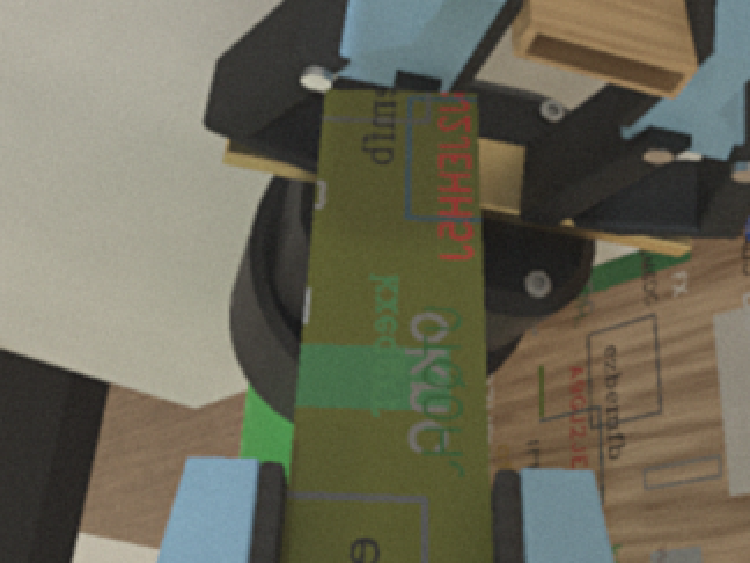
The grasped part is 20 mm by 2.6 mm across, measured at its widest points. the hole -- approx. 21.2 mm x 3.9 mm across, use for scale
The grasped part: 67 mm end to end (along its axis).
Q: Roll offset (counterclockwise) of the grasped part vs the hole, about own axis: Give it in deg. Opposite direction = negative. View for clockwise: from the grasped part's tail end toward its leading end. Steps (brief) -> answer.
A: Across its leading end, its midline runs from (326, 95) to (476, 99)
Matched to the hole, that would run from (328, 79) to (470, 115)
So it's rolled about 18° counterclockwise
Answer: 18
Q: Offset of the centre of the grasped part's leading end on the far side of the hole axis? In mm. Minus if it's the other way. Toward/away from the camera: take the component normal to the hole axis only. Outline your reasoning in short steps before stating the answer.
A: Leading end at (401, 97), hole at (606, 64)
Gap along the axis ≈ 1.8 mm
Pushed straight in, it lands at (401, 87)
Its miss has a component of 12.4 px away from the camera
Scale that way ≈ 5.36 px/mm
Offset = 12.4 / 5.36 = 2.3 mm
Answer: 2.3
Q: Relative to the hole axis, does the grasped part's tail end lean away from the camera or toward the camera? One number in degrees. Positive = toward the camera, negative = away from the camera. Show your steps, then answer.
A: If it were straight, the grasped part would be seen about 47° from end-on
It's seen about 45° from end-on
Its tail end leans 47 - 45 = 2° toward the camera, so its leading end points away from the camera
Answer: 2
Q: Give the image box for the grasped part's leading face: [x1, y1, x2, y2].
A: [325, 88, 476, 106]
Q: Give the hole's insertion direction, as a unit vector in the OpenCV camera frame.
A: [0.04, -0.78, 0.62]
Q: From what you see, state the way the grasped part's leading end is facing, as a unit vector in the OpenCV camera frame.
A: [0.03, -0.77, 0.64]
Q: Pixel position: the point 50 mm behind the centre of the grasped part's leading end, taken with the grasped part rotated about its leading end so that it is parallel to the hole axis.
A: (386, 450)
